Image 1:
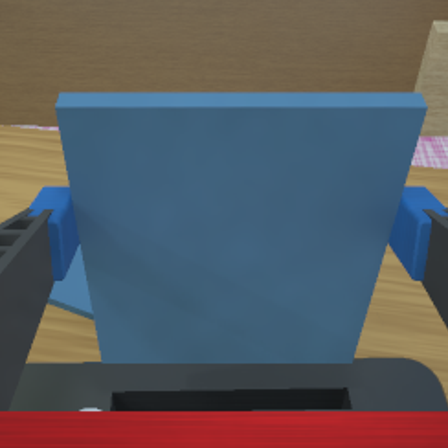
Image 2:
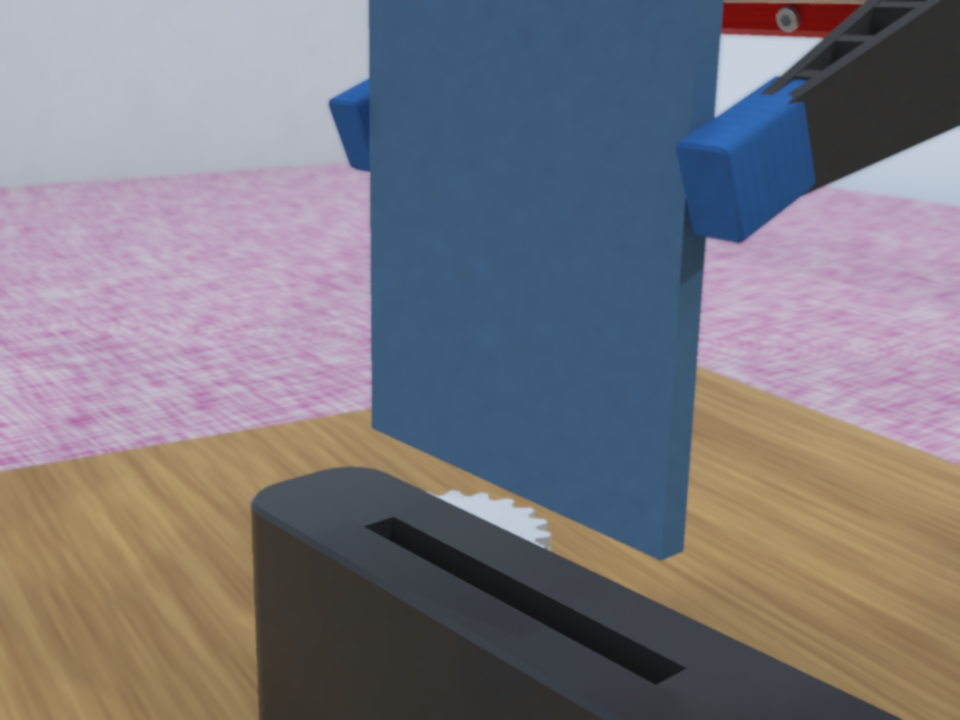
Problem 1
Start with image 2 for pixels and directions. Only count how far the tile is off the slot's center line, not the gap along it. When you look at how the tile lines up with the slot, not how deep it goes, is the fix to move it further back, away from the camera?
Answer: Yes
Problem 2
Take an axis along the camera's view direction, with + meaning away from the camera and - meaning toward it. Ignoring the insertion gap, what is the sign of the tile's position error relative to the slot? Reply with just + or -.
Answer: -
